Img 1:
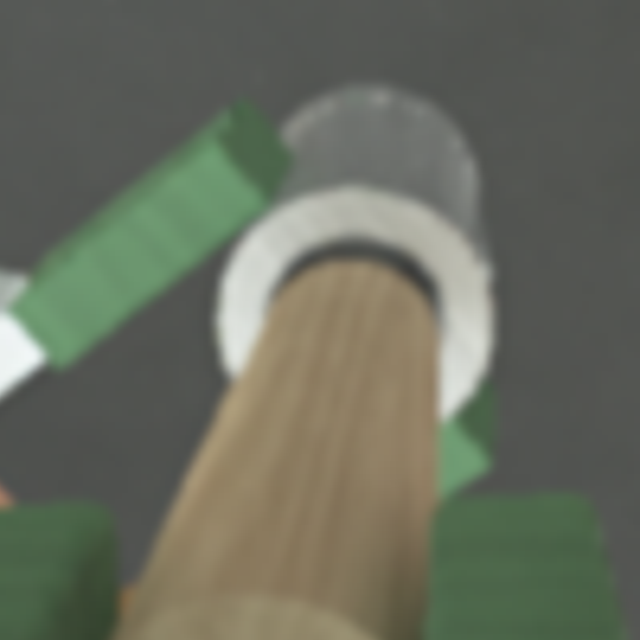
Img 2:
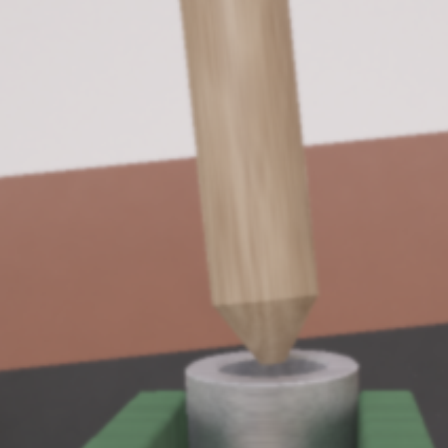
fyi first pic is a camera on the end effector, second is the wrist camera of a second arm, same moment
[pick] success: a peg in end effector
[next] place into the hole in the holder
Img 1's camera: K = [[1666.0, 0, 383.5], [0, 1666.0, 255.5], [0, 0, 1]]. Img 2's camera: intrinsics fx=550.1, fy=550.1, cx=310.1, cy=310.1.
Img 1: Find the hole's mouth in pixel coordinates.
(356, 323)
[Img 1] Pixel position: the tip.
(356, 324)
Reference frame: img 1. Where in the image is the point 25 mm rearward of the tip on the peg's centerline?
(343, 379)
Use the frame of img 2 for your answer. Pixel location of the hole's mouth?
(272, 364)
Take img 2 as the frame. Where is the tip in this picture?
(272, 362)
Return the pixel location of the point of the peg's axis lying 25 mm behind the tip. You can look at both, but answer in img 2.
(259, 234)
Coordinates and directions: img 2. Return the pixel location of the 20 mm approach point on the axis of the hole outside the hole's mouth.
(270, 262)
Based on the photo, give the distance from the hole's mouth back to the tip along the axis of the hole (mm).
0
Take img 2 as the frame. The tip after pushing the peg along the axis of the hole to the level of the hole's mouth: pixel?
(272, 364)
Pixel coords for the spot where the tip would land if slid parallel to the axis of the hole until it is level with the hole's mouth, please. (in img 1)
(356, 323)
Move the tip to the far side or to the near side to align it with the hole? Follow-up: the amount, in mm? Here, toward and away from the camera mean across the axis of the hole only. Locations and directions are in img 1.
0 mm
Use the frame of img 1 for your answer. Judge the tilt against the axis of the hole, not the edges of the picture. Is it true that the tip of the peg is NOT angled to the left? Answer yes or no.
yes
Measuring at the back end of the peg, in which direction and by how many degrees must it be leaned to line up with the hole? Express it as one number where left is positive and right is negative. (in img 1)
-1.7°
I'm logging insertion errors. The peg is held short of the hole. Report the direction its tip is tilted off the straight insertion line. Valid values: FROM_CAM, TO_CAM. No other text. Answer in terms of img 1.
FROM_CAM
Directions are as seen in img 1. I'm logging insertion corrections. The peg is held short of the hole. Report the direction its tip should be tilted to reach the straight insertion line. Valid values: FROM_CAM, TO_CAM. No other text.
TO_CAM
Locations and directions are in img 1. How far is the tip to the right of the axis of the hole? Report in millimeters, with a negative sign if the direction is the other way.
0
